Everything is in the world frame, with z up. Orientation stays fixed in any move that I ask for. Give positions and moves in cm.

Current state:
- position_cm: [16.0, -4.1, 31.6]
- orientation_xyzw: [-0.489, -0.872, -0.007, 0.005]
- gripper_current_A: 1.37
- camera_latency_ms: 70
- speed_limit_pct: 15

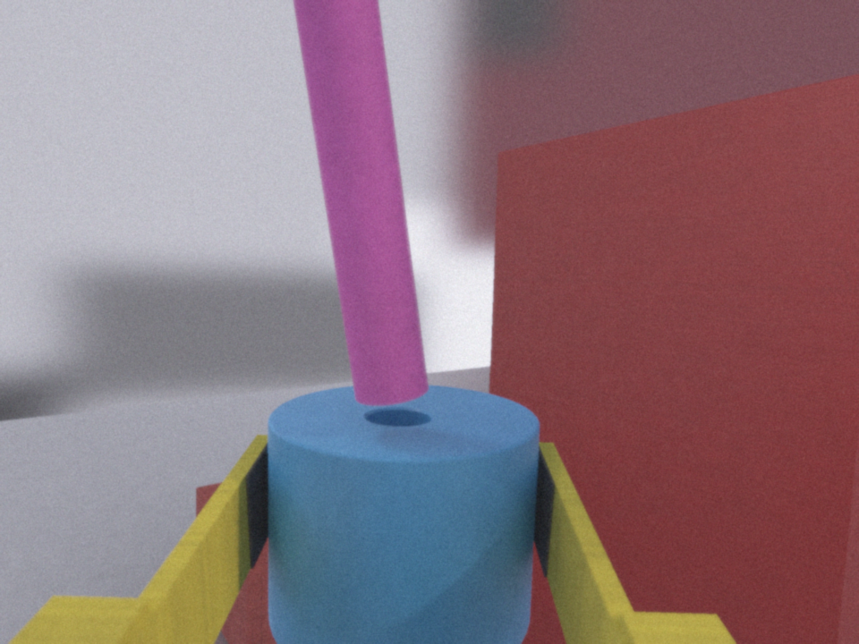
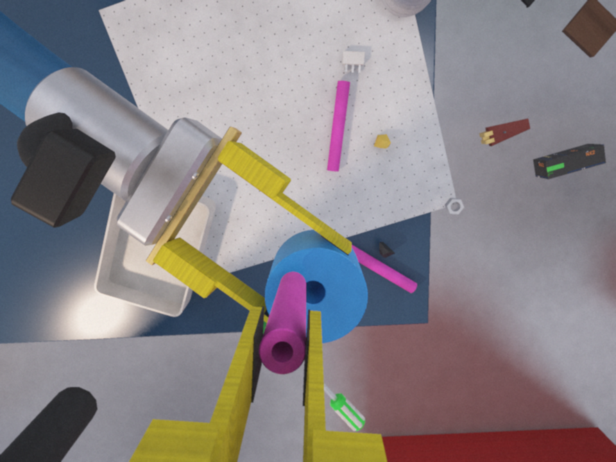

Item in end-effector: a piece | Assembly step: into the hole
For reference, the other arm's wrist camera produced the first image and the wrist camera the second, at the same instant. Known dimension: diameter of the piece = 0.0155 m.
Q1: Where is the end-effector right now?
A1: [16.0, -4.1, 31.6]
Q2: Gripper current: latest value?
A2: 1.37 A
